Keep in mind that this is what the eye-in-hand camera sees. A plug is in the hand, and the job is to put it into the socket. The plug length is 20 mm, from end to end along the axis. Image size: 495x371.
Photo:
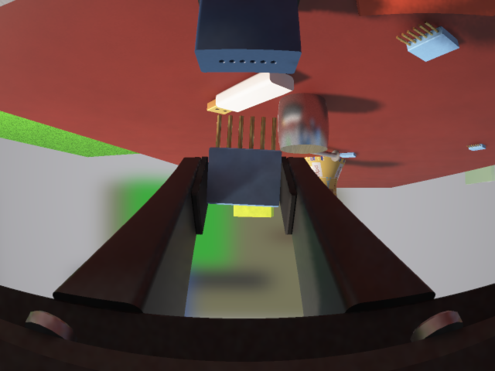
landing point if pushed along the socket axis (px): x=247, y=61
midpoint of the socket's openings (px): x=247, y=61
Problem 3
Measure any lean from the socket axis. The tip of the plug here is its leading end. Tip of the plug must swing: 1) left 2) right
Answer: 1
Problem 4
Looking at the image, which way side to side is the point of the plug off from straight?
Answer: Right
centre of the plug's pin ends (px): x=247, y=116
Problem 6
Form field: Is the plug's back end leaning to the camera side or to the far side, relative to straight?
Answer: The back end leans 5° to the far side.
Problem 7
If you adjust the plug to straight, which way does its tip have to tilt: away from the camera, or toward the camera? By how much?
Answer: Away from the camera, 5 degrees
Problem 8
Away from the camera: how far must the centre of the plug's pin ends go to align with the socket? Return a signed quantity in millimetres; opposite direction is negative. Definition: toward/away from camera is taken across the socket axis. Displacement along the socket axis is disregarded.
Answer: 0
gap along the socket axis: 15 mm
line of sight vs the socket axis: 61°
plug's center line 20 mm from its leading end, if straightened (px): x=245, y=203
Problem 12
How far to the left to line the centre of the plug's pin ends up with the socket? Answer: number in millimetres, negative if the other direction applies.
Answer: 0
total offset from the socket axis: 0 mm
